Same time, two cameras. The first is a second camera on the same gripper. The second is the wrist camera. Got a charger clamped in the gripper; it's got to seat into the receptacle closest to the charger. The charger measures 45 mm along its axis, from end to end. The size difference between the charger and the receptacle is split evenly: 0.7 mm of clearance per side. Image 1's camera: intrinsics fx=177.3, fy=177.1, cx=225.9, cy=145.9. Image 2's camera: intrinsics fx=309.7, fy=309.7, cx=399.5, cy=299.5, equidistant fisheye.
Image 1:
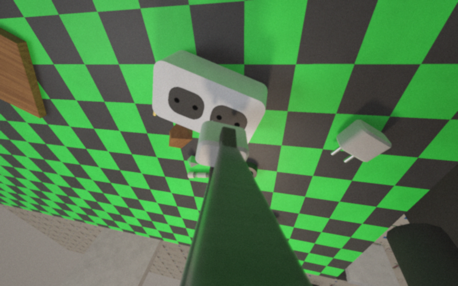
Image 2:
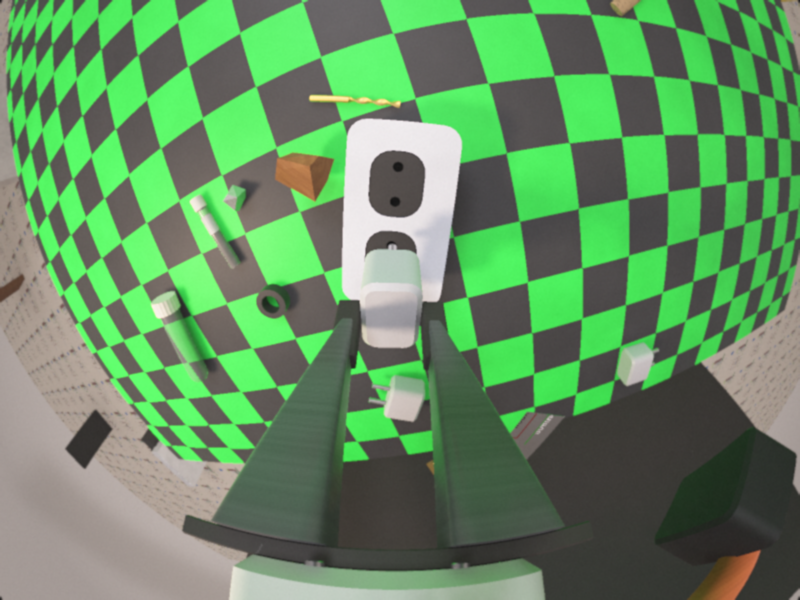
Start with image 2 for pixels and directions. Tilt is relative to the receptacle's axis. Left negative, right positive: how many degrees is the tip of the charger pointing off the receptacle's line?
-4°
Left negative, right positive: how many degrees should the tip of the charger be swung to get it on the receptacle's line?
4°
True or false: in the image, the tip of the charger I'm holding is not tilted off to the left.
False
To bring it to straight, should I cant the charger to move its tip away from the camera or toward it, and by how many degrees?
Tip away from the camera, 12°
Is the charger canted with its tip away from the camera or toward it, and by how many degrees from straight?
Tip toward the camera, 12°
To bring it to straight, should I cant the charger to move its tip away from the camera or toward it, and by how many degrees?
Tip away from the camera, 12°
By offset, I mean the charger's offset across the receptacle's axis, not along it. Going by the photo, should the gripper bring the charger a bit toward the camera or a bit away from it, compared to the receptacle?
A bit away from the camera, 3.8 mm.
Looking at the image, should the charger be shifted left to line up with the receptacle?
Yes
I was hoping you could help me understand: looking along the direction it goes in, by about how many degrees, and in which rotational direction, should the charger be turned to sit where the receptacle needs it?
3° clockwise
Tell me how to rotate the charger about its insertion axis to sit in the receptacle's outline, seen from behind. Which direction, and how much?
Clockwise, 3 degrees
